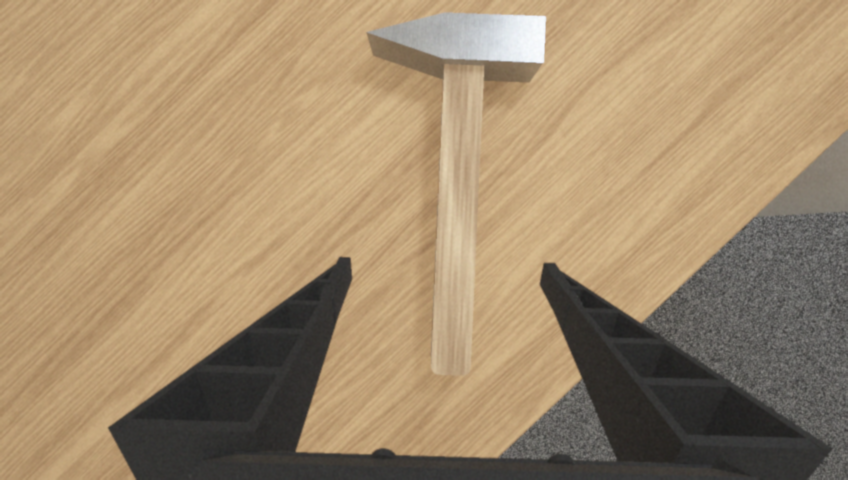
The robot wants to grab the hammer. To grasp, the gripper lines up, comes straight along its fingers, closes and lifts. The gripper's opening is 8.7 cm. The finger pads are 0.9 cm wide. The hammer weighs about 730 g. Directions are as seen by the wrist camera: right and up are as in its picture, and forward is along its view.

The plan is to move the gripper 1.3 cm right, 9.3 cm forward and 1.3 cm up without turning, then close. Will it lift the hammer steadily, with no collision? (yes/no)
no
